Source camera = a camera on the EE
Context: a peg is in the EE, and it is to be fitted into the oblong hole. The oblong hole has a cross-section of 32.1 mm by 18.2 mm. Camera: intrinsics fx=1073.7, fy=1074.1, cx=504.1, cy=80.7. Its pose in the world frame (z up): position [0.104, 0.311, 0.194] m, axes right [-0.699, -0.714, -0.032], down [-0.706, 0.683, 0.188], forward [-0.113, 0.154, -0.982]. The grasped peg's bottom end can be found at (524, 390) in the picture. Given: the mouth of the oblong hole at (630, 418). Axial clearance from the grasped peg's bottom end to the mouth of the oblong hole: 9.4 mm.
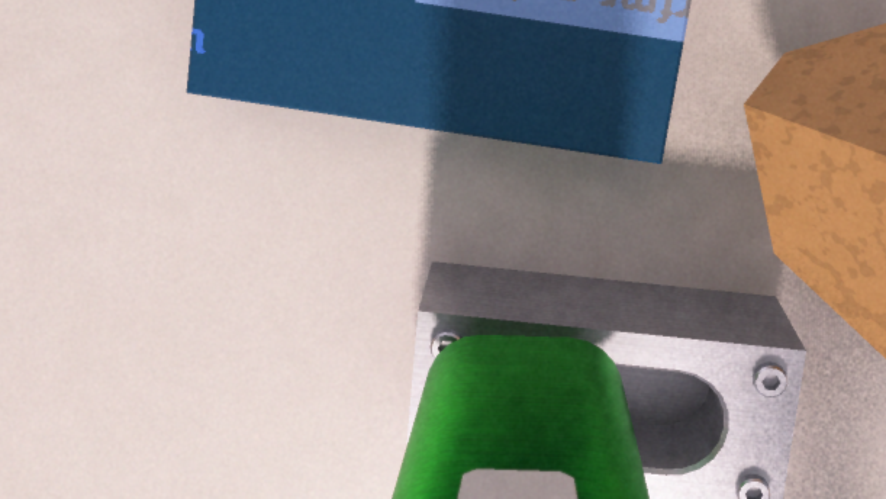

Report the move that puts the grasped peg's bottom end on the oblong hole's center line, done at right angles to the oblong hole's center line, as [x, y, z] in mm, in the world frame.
[-19.6, -6.2, 0.0]
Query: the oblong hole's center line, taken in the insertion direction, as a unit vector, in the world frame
[0.00, 0.00, -1.00]
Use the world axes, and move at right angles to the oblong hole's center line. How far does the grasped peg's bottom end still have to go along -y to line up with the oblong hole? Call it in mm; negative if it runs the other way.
6
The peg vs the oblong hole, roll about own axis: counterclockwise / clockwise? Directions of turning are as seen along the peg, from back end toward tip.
Counterclockwise
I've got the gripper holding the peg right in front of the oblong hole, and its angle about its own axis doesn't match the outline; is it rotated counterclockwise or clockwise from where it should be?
It's rotated 4° counterclockwise from where it should be.
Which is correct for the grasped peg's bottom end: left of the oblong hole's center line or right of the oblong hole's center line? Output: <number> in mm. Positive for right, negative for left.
-17
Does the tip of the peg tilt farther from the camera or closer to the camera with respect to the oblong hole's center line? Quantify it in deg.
Farther, 7°
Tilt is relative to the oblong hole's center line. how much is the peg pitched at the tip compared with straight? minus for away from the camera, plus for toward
-7°
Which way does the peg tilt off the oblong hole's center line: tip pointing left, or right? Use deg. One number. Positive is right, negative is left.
-1
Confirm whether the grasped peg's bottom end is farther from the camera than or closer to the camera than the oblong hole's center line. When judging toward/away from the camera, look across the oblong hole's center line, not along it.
Closer
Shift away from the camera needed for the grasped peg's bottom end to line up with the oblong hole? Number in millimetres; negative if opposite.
11
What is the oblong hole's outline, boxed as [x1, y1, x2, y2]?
[538, 365, 724, 471]
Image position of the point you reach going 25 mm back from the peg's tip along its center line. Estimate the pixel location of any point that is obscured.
(522, 454)
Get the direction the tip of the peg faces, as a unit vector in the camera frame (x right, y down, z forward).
[0.03, -0.07, 1.00]
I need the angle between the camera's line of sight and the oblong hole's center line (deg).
29°
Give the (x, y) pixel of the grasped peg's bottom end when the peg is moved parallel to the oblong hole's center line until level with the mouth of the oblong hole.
(525, 364)
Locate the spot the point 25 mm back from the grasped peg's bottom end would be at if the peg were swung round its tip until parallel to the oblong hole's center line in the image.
(521, 475)
